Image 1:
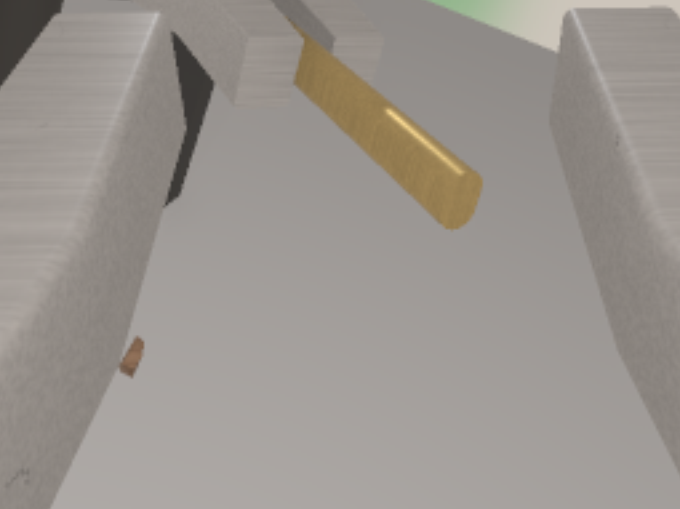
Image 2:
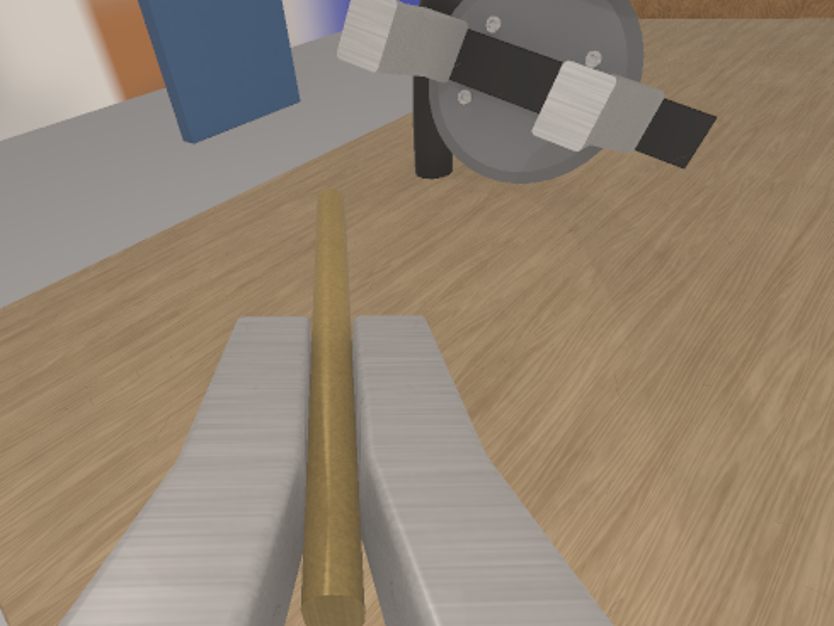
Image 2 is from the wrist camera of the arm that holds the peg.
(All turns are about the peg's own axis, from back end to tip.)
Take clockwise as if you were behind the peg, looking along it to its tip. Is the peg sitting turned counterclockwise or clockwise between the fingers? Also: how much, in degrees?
5° counterclockwise
